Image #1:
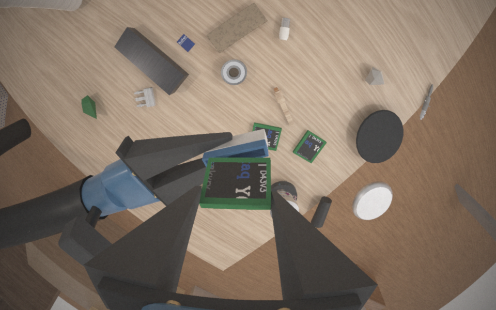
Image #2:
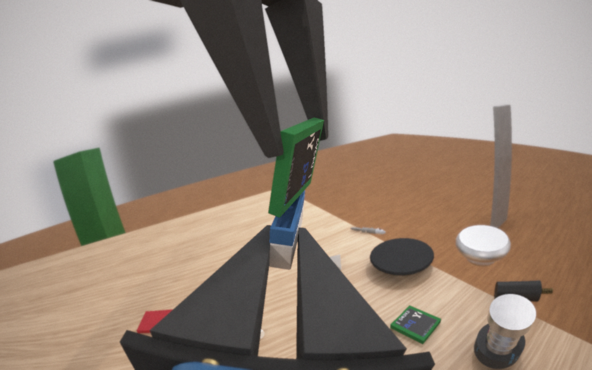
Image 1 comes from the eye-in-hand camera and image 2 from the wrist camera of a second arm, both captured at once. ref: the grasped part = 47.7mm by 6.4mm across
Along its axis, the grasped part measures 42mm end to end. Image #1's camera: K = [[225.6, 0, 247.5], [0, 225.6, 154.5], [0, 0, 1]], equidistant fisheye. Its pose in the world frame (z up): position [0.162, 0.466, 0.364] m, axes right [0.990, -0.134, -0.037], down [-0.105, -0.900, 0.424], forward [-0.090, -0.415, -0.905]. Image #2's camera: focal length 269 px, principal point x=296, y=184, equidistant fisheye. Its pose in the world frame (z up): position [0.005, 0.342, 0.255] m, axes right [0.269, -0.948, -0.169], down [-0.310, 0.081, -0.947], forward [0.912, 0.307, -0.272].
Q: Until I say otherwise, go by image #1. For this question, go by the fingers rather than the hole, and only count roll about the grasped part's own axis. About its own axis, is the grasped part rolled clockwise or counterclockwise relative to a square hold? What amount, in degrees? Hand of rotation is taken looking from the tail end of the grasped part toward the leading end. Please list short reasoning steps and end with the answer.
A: Across its leading end, its midline runs from x=209, y=160 to x=270, y=160
Square in the fingers, that would run from x=209, y=157 to x=270, y=163
So it's rolled about 8° counterclockwise
Final answer: 8° counterclockwise
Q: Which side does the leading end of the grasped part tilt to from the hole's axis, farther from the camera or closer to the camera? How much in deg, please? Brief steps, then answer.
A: Leading end at x=239, y=160
30 mm back along its center line: x=236, y=192
If it were straight, that would be at x=237, y=189
The difference has a component of 3.5 px farther from the camera
At about 0.95 px/mm, that's 3.5 / 0.95 = 3.7 mm
Its tail end leans asin(3.7 / 30) = 7° that way, so its leading end points closer to the camera
Final answer: 7° closer
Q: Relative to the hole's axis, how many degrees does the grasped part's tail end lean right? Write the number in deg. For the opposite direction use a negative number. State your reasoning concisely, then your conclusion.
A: Leading end at x=239, y=160
30 mm back along its center line: x=236, y=192
If it were straight, that would be at x=237, y=189
The difference has a component of 1.1 px left
At about 1.47 px/mm, that's 1.1 / 1.47 = 0.7 mm
Its tail end leans asin(0.7 / 30) = 1° that way, so its leading end points right
Final answer: -1
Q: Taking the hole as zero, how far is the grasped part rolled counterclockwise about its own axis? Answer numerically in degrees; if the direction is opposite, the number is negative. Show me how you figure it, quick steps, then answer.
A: Across its leading end, its midline runs from x=209, y=160 to x=270, y=160
Matched to the hole, that would run from x=211, y=164 to x=269, y=155
So it's rolled about 13° clockwise
Final answer: -13
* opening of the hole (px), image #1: x=234, y=158
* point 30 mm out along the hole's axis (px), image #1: x=232, y=186
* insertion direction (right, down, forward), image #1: [0.02, -0.64, 0.77]
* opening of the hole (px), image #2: x=290, y=206
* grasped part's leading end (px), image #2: x=291, y=196
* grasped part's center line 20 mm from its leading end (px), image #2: x=298, y=163
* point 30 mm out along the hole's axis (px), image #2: x=294, y=152
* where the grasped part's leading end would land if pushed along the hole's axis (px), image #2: x=291, y=202
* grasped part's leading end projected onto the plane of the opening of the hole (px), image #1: x=239, y=157
